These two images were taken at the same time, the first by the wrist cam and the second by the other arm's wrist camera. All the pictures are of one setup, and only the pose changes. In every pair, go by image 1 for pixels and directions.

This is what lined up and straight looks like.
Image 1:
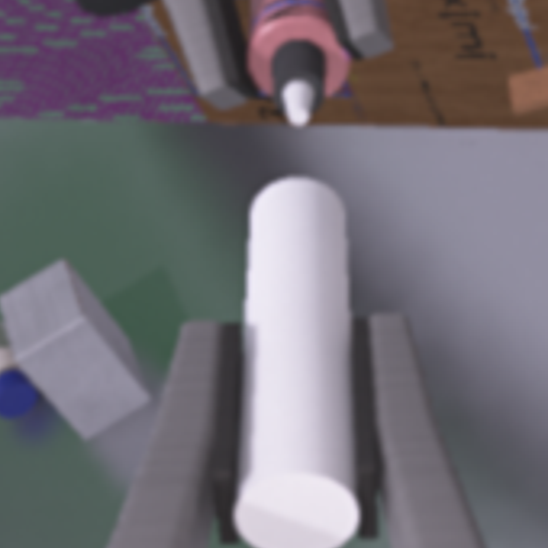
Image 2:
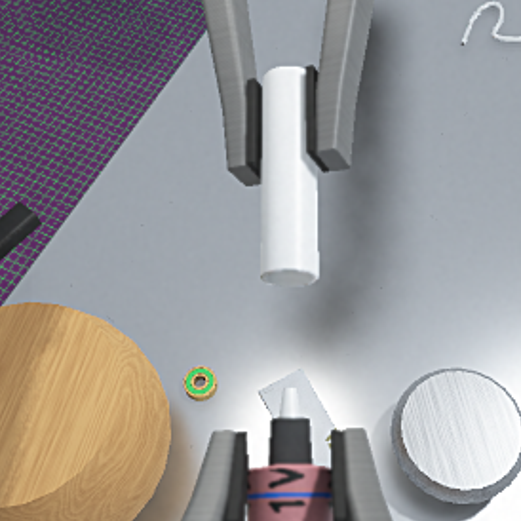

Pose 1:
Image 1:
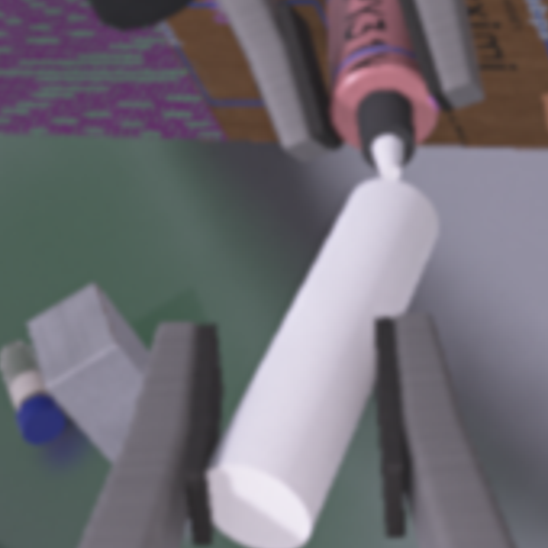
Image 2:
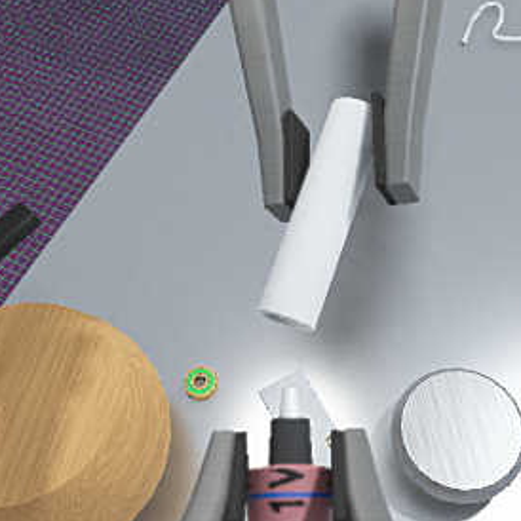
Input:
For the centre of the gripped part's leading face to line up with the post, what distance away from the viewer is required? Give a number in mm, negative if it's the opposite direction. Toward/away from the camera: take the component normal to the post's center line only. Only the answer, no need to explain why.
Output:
+3.1
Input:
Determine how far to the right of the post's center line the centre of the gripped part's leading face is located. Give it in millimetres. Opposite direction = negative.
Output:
-0.1

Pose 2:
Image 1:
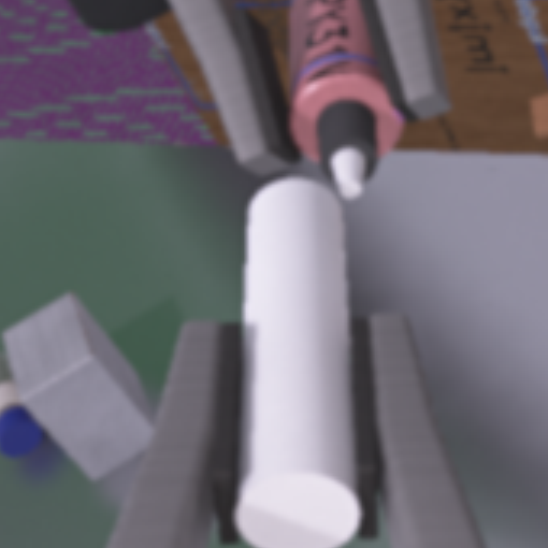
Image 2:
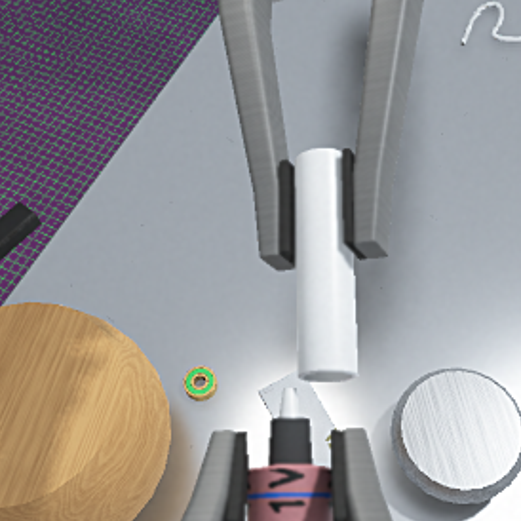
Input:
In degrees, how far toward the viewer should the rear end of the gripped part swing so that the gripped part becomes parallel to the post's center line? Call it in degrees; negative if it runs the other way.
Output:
0
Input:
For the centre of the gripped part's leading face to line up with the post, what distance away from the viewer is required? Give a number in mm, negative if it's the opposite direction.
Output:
-2.4
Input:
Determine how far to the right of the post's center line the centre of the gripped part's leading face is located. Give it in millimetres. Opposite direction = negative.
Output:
-7.7
